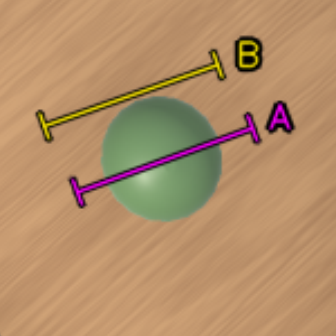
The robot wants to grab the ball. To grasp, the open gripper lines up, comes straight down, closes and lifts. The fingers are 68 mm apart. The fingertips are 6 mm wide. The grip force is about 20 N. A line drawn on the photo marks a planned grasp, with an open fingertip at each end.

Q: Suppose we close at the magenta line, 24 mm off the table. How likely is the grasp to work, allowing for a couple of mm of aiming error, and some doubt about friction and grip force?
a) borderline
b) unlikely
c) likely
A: c
